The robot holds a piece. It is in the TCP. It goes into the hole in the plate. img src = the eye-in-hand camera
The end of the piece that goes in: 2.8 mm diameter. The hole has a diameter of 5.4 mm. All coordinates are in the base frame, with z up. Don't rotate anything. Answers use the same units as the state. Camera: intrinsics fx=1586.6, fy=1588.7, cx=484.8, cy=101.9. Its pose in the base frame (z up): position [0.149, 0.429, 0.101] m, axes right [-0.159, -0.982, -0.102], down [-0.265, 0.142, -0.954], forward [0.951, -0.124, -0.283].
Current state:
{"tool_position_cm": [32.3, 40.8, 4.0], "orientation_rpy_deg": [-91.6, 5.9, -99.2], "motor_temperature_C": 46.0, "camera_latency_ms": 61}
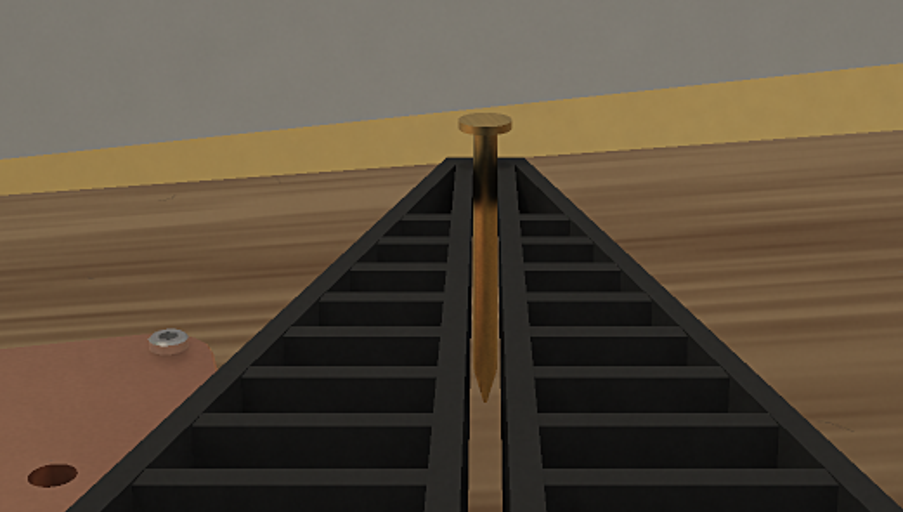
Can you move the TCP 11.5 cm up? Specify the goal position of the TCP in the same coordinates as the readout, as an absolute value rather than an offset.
[32.3, 40.8, 15.5]

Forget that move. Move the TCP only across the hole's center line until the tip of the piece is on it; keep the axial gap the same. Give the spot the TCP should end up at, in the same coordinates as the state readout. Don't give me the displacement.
[31.6, 45.7, 4.5]
